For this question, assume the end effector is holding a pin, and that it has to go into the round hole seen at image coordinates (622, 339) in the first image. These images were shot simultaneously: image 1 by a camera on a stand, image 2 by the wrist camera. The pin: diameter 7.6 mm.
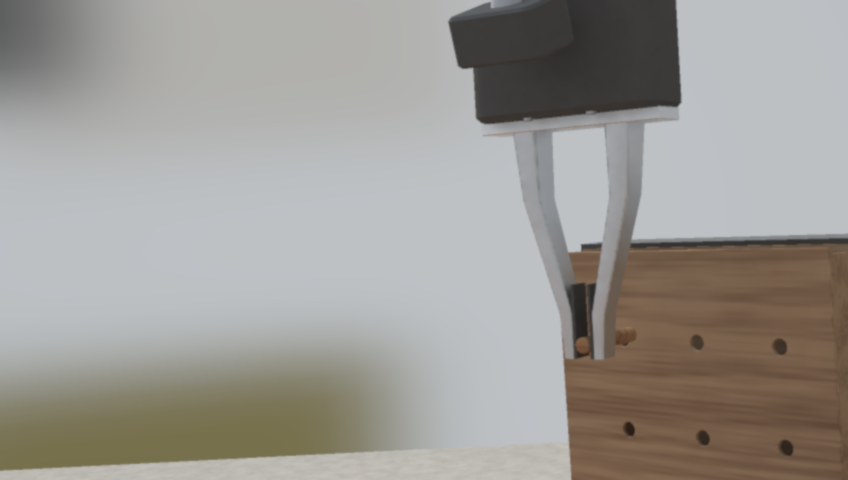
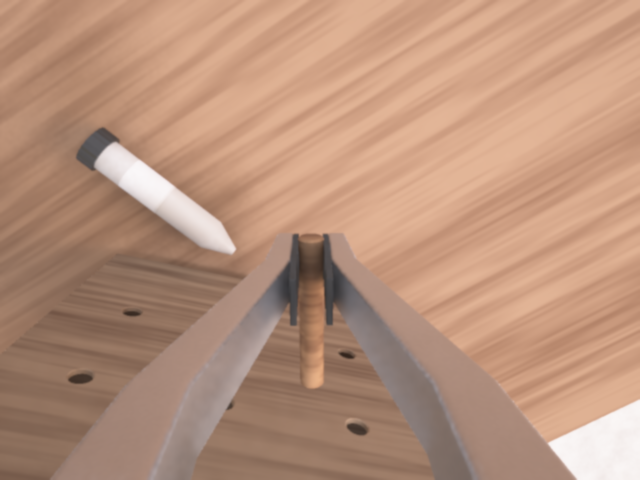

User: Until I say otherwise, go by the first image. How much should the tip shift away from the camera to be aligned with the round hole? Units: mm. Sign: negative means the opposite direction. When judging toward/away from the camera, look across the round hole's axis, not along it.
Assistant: 21.1
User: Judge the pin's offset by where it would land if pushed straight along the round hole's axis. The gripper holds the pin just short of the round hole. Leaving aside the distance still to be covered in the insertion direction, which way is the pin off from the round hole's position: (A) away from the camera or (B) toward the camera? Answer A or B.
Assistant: B
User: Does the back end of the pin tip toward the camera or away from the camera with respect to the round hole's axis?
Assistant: Toward
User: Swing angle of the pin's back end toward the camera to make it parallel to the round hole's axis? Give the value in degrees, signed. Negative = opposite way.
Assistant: -13
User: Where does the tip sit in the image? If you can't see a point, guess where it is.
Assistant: (630, 334)
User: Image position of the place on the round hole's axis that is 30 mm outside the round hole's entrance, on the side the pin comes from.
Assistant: (584, 346)
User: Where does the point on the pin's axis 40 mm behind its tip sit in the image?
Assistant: (592, 343)
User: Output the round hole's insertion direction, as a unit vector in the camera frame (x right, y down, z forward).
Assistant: [0.75, -0.07, 0.66]
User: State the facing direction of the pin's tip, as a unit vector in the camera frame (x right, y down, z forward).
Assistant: [0.58, -0.04, 0.81]
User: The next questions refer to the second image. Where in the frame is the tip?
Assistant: (311, 382)
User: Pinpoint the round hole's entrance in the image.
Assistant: (357, 426)
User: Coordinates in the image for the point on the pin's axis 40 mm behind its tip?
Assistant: (311, 268)
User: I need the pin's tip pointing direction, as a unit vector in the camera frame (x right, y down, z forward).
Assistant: [0.00, 0.95, 0.30]
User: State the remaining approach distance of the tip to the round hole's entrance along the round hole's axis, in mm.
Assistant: 17.7 mm
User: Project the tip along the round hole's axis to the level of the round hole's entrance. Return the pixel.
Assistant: (300, 427)
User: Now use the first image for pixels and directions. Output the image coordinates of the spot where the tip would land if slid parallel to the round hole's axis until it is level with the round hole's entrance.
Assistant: (652, 329)
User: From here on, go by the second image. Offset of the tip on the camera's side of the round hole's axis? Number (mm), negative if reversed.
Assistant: 10.1
